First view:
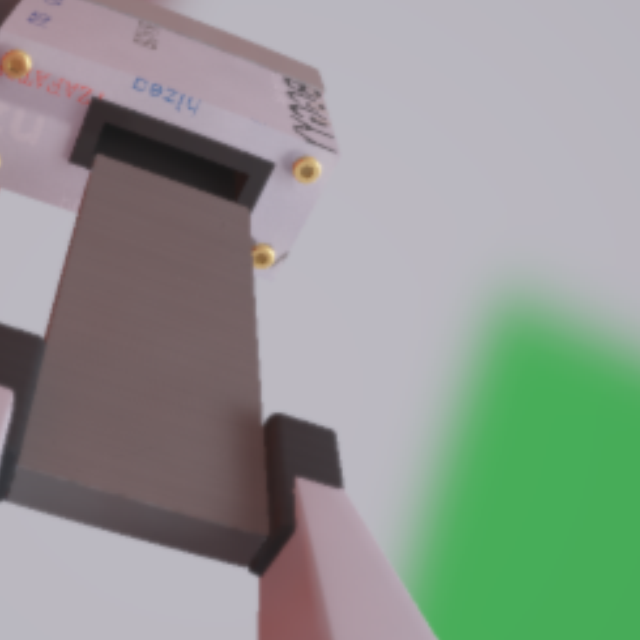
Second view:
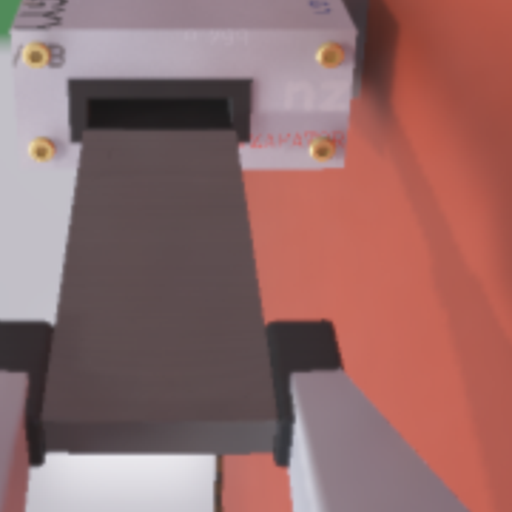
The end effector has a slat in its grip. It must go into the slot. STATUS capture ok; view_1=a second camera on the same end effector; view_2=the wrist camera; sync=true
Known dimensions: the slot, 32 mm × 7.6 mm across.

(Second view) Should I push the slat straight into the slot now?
Yes. It's lined up and straight, so slide it straight in.
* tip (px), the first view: [168, 195]
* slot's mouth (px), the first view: [171, 163]
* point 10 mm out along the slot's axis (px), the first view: [169, 185]
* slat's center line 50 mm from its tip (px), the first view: [152, 352]
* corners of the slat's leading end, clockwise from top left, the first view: [97, 153], [249, 208], [235, 236], [86, 183]
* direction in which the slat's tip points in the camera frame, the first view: [0.00, -0.64, 0.77]
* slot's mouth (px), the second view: [159, 113]
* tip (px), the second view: [159, 144]
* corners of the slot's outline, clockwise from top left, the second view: [86, 97], [233, 97], [232, 128], [87, 128]
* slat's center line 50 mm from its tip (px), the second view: [159, 293]
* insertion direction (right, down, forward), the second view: [0.00, -0.40, 0.92]
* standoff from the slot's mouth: 14.3 mm
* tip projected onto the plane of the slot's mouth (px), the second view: [159, 113]
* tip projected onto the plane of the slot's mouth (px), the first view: [171, 163]
